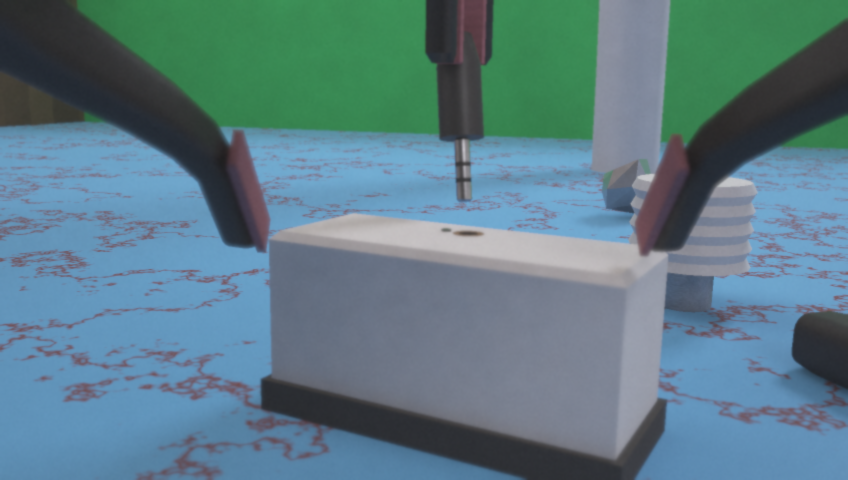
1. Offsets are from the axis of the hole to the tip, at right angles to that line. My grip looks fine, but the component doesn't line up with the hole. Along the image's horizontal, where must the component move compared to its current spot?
To the right of it.

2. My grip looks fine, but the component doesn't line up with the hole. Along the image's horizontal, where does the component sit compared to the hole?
To the left of it.

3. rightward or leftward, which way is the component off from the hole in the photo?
leftward

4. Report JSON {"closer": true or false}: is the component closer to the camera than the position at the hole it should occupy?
{"closer": false}

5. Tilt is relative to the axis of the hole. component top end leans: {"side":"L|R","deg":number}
{"side":"L","deg":4.0}

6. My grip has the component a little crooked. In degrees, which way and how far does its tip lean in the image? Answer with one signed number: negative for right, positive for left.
-4.0°

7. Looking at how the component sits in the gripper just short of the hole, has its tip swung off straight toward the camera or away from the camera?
Its tip has swung 13.1° toward the camera.

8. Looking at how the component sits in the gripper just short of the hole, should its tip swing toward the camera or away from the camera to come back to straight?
Its tip should swing 13.1° away from the camera.
